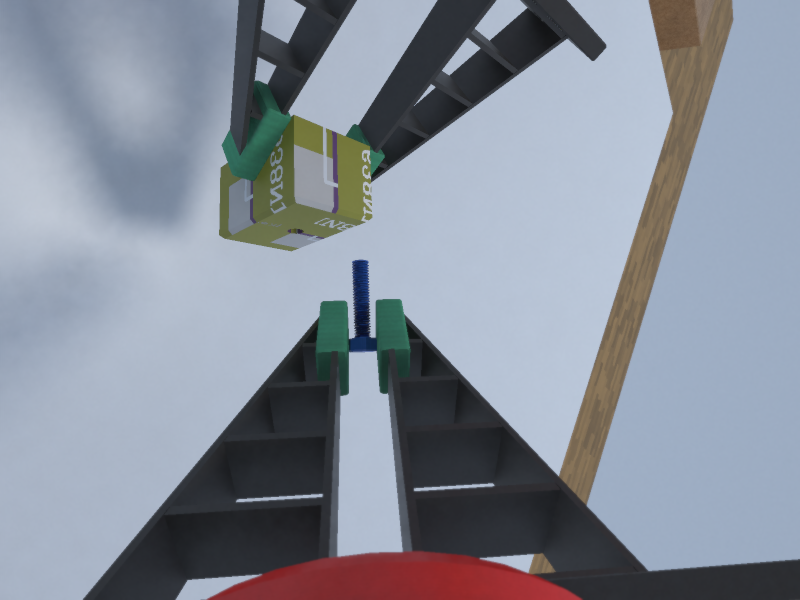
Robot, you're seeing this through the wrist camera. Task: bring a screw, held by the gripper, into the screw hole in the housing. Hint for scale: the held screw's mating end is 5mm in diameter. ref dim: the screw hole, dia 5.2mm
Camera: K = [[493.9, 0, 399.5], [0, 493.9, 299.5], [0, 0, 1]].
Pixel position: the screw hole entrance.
[295, 231]
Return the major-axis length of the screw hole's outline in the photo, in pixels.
16
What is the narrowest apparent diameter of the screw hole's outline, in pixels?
5
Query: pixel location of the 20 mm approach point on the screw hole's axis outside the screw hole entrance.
[296, 292]
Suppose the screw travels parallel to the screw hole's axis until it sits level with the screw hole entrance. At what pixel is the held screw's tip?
[358, 212]
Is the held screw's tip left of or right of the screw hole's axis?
Right
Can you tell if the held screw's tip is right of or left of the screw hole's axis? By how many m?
0.019 m right
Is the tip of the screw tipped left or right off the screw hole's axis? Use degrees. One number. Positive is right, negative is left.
0
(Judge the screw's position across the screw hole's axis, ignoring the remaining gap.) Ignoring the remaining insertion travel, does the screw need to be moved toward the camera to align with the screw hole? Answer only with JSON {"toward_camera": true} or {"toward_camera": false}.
{"toward_camera": false}
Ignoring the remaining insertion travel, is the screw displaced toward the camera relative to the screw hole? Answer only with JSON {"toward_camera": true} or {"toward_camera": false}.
{"toward_camera": true}
